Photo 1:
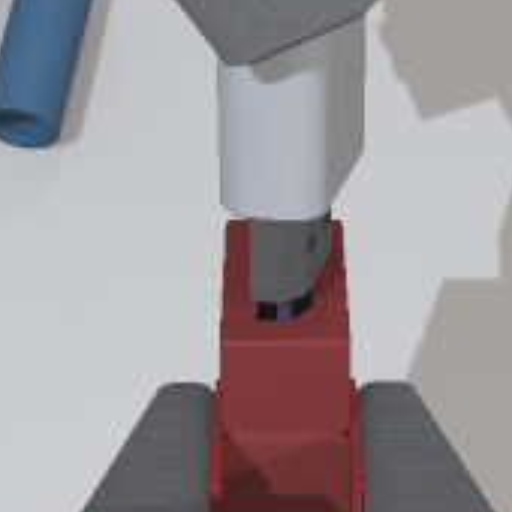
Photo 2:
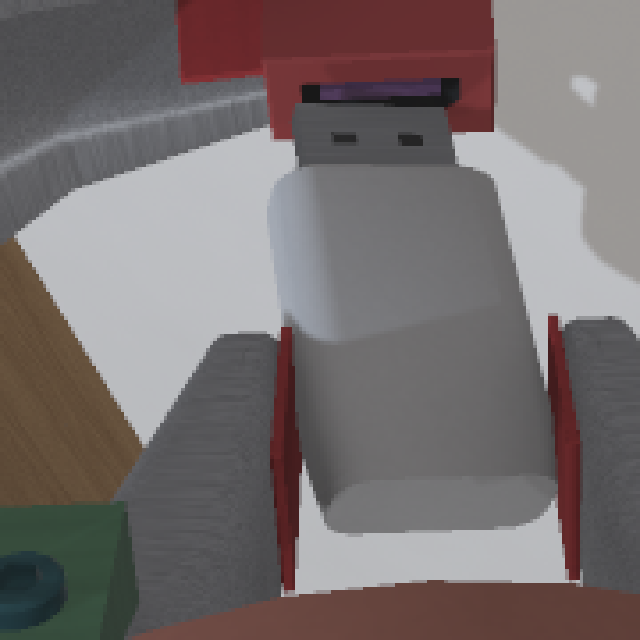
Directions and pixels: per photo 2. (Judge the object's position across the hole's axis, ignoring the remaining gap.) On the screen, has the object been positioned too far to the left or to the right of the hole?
It has been positioned too far to the left.
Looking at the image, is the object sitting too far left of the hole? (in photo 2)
Yes
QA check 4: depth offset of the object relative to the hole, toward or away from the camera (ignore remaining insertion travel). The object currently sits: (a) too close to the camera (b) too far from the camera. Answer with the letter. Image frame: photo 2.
b
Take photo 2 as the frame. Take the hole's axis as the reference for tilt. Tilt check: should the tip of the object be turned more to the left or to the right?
right
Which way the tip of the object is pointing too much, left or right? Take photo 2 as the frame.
It points too much to the left.
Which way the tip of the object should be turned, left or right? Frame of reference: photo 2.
It should be turned to the right.
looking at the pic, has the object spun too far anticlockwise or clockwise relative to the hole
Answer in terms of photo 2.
clockwise
